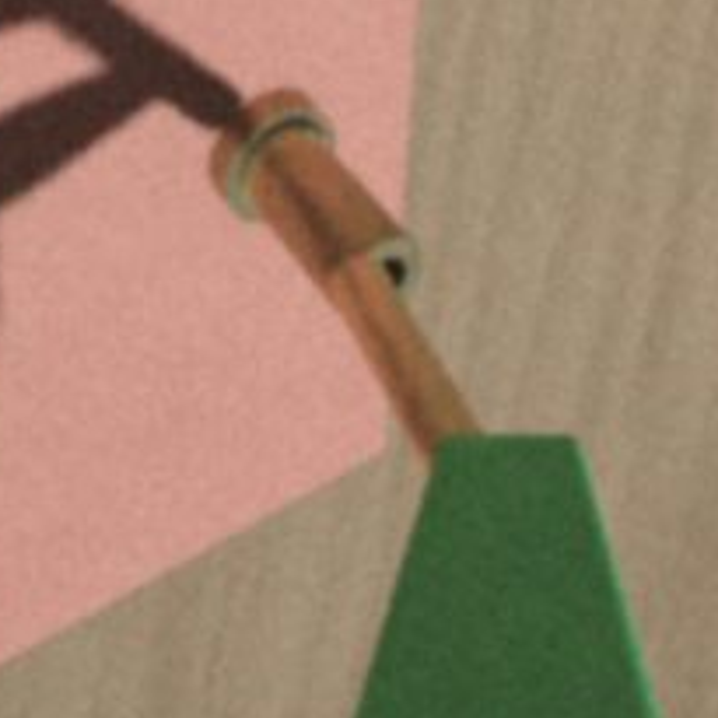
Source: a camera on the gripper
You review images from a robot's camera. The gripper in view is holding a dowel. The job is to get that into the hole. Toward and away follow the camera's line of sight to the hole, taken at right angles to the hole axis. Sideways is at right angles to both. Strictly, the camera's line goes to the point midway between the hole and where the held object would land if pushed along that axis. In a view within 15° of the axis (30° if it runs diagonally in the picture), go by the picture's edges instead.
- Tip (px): [357, 281]
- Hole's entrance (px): [381, 283]
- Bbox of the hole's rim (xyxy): [357, 257, 406, 310]
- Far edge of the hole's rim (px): [393, 297]
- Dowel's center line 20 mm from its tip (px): [424, 399]
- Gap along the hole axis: 0.35 cm
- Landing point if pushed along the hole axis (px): [338, 259]
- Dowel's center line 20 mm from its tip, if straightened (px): [480, 429]
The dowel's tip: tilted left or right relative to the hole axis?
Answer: Right
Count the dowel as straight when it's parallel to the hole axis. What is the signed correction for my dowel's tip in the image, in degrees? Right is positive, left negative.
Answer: -5°
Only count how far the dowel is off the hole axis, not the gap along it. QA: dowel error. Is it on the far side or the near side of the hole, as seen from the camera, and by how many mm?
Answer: Near side, 7.7 mm
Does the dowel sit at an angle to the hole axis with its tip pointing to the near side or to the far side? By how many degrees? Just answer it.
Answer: Far side, 21°
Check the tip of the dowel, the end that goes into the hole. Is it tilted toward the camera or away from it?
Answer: Away from it
